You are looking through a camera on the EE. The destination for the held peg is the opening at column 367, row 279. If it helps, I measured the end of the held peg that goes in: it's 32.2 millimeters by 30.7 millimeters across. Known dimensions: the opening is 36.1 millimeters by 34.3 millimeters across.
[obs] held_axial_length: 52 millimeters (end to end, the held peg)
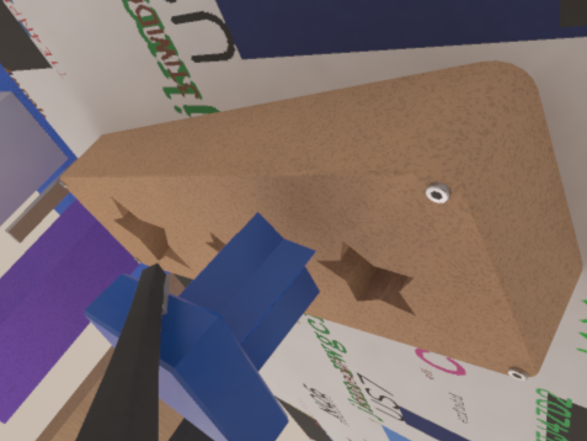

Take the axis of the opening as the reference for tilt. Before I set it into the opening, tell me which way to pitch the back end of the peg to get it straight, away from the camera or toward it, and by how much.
Away from the camera by 4°
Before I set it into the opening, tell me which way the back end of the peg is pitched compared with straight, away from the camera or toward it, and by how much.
Toward the camera by 4°
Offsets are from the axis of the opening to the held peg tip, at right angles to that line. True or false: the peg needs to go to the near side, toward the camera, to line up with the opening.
False
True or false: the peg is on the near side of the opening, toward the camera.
True
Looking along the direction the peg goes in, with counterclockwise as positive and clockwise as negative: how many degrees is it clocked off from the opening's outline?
-5°
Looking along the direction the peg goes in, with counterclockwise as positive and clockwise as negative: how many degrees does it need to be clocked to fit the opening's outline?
5°
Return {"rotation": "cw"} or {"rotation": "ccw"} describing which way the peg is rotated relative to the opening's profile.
{"rotation": "cw"}
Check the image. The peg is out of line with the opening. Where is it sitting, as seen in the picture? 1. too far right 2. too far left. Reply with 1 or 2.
2
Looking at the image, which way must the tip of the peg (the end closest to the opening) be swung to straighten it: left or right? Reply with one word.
left
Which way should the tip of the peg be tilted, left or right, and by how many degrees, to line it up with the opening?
Left, 4 degrees
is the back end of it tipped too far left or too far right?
left
